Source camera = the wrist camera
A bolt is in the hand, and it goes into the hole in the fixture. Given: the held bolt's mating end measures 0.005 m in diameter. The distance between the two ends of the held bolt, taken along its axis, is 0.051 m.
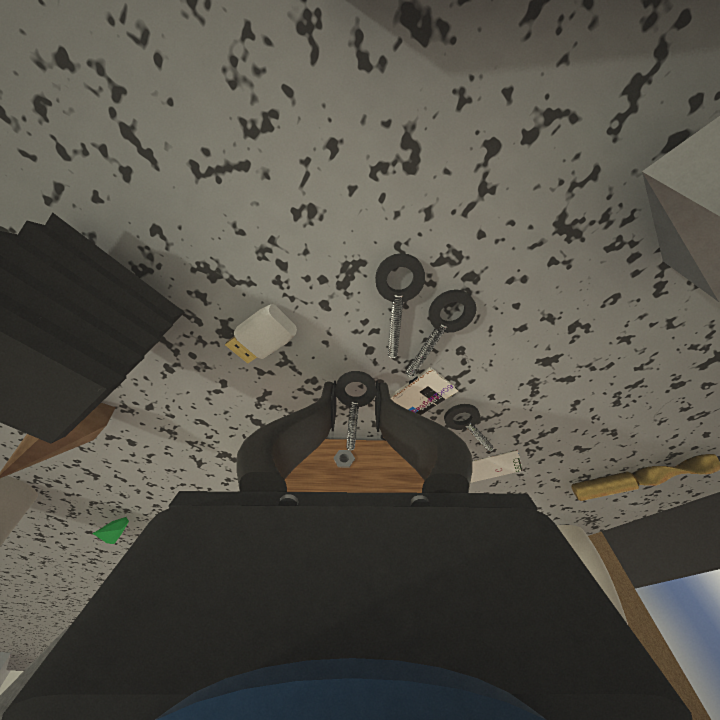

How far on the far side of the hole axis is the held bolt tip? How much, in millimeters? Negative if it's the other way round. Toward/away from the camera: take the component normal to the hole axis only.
-1
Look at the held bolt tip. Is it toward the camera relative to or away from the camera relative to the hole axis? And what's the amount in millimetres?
1 mm toward
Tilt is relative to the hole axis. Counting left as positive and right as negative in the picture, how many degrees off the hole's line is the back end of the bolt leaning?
-2°
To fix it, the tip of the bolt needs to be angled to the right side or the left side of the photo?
It needs to be angled to the right side.
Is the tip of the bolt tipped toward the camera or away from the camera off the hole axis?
Toward
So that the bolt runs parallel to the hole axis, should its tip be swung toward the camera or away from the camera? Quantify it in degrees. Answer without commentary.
9° away
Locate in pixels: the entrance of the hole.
(344, 458)
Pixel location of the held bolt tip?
(350, 447)
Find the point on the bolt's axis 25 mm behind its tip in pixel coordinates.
(353, 413)
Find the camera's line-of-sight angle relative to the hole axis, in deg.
33
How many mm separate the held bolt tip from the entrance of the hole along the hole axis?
12 mm
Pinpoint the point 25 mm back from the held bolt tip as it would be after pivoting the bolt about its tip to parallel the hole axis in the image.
(351, 418)
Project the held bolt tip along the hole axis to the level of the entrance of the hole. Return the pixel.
(349, 459)
